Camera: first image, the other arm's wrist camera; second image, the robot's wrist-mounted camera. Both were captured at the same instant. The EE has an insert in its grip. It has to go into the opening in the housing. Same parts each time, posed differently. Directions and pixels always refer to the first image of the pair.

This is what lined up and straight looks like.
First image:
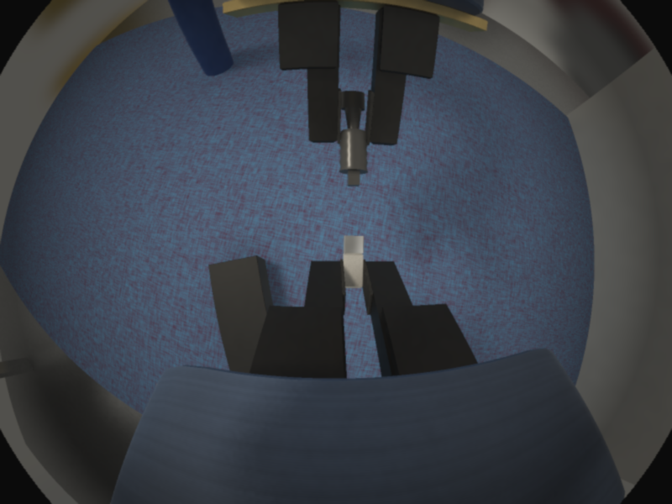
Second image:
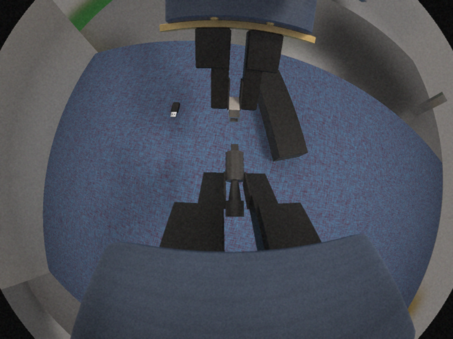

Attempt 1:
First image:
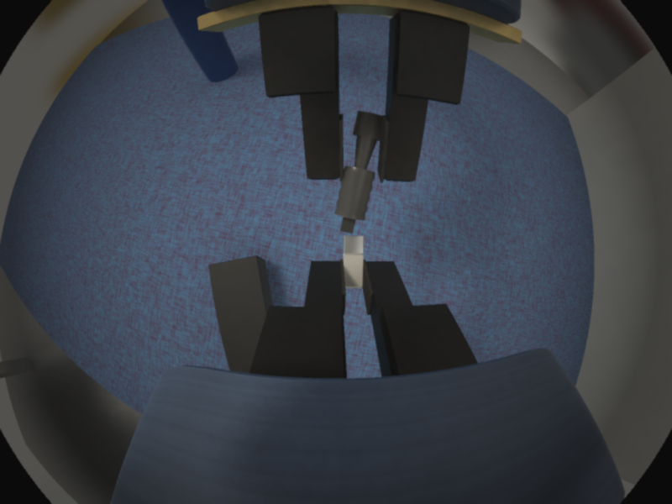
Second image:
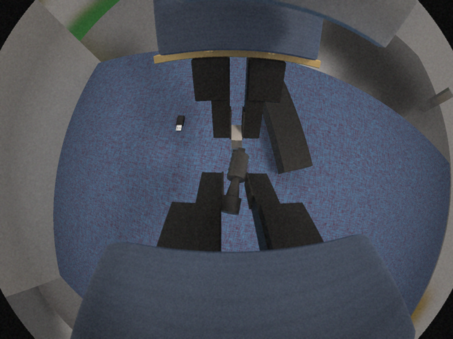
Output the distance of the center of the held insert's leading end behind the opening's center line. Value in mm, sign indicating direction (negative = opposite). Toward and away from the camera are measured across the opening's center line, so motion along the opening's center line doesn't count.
-7
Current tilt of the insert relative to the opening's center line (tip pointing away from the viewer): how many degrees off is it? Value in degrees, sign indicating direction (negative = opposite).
+13.9
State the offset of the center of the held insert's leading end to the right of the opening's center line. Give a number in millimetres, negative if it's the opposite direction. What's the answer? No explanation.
-3
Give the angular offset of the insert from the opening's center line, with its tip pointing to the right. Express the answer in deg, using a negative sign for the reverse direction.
-11.9
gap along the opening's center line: 2 mm

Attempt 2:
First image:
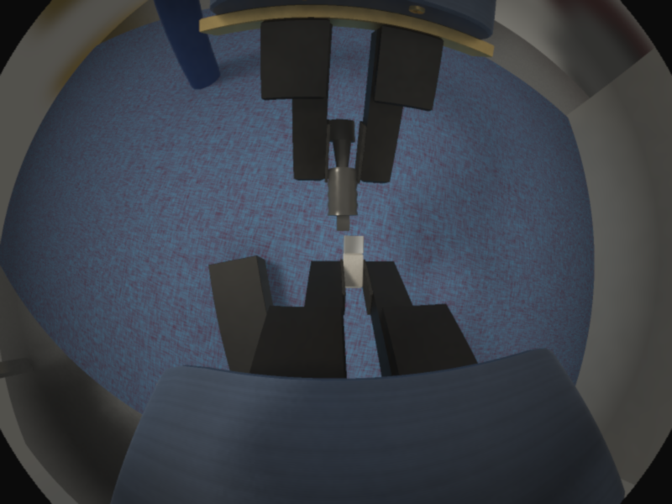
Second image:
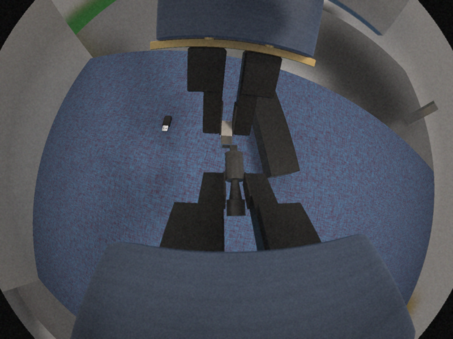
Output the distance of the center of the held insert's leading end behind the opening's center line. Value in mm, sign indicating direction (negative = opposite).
-5
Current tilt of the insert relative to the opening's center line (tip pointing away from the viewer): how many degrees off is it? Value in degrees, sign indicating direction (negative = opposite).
+2.1
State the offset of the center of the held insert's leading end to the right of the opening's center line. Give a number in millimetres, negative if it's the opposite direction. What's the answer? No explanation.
-5
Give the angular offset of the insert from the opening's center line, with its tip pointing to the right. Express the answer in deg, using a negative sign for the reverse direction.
+1.0
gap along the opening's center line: 2 mm
